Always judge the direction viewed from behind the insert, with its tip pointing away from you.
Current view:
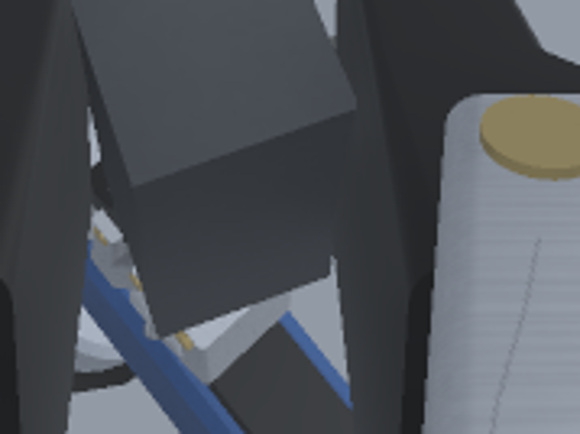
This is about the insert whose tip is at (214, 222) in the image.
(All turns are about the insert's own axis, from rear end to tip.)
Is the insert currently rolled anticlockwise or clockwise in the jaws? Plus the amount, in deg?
anticlockwise, 20°

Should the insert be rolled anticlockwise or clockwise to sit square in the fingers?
clockwise
